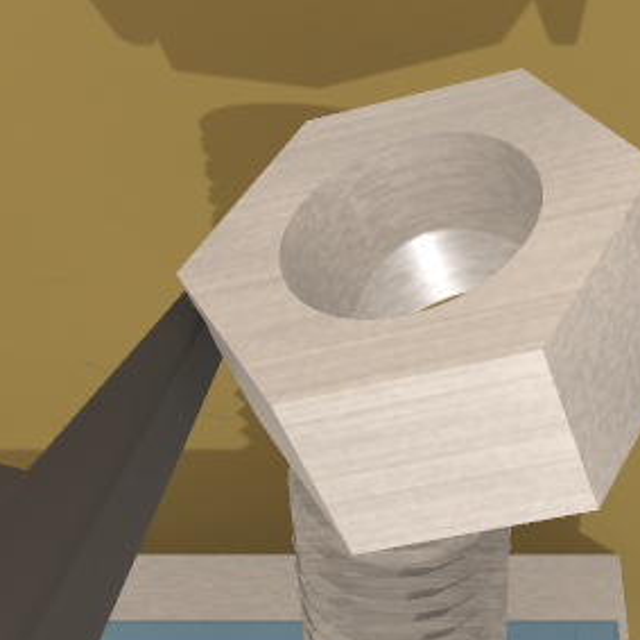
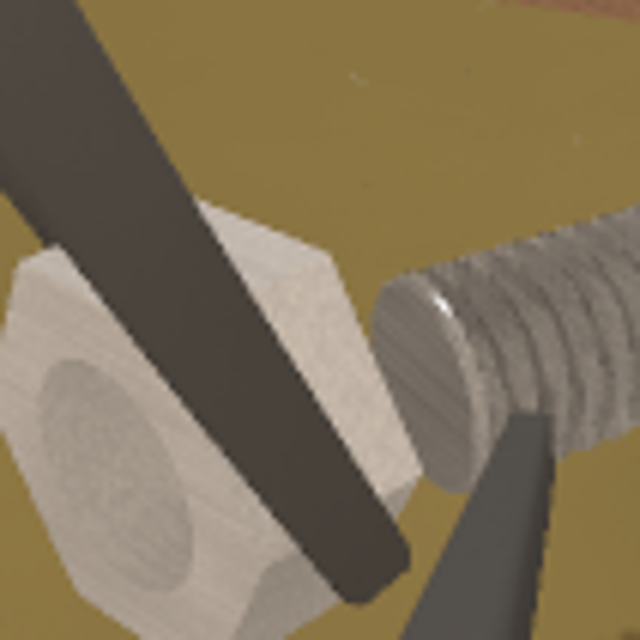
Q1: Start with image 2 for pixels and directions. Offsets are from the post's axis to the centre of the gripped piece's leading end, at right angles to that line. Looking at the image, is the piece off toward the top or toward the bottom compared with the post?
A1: It's off toward the top of the image.
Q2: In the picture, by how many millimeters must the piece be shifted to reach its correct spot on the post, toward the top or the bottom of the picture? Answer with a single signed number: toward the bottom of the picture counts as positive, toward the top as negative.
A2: +3.5 mm
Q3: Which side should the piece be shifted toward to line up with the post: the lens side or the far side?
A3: the lens side
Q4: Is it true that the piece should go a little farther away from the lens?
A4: No
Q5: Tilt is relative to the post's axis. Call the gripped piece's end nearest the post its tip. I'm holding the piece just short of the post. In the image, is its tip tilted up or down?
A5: Up
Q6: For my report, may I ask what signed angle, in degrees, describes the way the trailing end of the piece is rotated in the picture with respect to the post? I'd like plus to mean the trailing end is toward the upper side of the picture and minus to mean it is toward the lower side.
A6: -9°
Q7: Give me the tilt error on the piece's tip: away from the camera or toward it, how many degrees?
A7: Away from the camera, 14°
